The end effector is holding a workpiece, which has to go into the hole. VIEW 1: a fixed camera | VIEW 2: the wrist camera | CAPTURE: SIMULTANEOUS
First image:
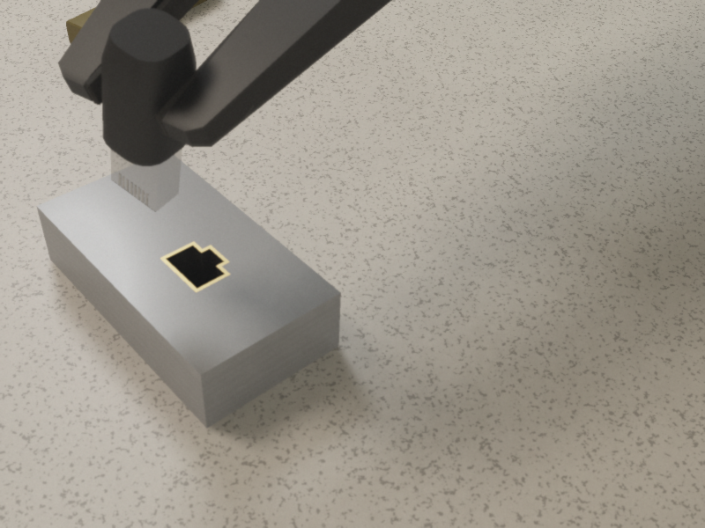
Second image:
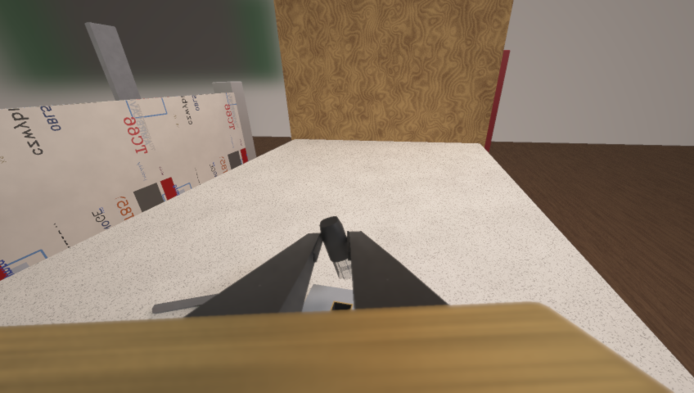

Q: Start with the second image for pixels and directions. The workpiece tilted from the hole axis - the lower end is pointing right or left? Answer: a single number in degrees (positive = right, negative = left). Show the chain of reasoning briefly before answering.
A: Lower end at (347, 273)
30 mm back along its center line: (333, 234)
If it were straight, that would be at (346, 234)
The difference has a component of 12.6 px left
At about 1.66 px/mm, that's 12.6 / 1.66 = 7.6 mm
Its top leans asin(7.6 / 30) = 15° that way, so its lower end points right
Answer: 15
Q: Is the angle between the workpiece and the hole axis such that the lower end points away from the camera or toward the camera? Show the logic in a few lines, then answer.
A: If it were straight, the workpiece would be seen about 48° from end-on
It's seen about 54° from end-on
Its top leans 54 - 48 = 6° away from the camera, so its lower end points toward the camera
Answer: toward
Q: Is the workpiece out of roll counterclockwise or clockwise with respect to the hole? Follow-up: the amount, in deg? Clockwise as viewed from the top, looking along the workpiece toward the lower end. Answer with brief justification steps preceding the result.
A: Across its lower end, its midline runs from (339, 275) to (356, 271)
Matched to the hole, that would run from (339, 274) to (356, 273)
So it's rolled about 15° counterclockwise
Answer: counterclockwise, 15°
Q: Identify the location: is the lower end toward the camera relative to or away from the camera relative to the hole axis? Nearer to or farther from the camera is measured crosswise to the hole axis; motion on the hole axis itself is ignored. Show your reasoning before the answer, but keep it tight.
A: The second image: lower end at (347, 273), hole at (341, 307)
The first image: lower end at (144, 187), hole at (194, 266)
Let g be the gap along the axis, d the offset away from the second image's camera, and s the offset to the right in the second image
s ≈ 5.3 mm
In the second image it looks 19.7 mm out along the axis: 0.66 g + 0.75 d - 0.02 s = 19.7
In the first image it looks 16.6 mm out along the axis: 0.74 g - 0.49 d + 0.46 s = 16.6
Solving: g = 23.1 mm, d = 6.0 mm
Answer: away
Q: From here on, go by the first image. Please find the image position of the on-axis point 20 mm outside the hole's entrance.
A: (186, 193)
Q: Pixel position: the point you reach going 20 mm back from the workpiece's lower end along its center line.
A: (147, 117)
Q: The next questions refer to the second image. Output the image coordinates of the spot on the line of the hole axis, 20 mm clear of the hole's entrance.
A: (340, 284)
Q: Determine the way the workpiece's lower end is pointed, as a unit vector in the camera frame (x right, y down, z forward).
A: [0.29, 0.89, 0.34]
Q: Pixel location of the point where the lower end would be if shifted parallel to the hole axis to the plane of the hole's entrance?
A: (349, 299)
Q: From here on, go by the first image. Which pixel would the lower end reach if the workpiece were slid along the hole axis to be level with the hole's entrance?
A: (157, 272)
